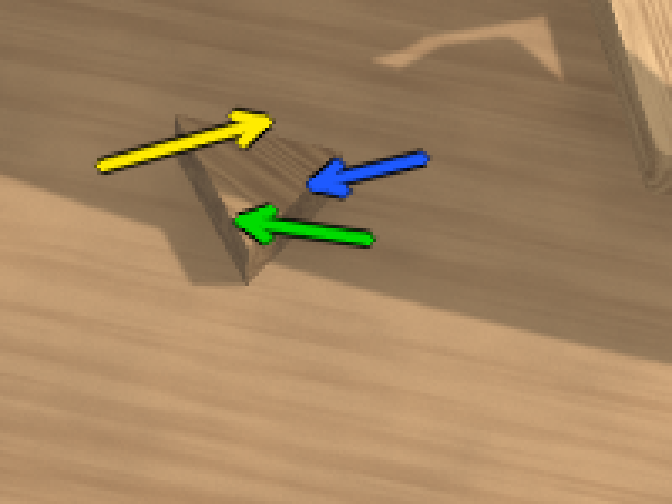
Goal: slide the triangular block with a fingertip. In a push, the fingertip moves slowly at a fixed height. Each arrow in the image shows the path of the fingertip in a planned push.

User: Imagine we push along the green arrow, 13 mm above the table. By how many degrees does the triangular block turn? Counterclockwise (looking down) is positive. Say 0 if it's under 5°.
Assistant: -26

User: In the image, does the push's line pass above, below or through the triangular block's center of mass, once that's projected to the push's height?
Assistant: Below it

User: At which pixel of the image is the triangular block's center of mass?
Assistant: [254, 190]

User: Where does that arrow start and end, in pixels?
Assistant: From [367, 239] to [242, 220]
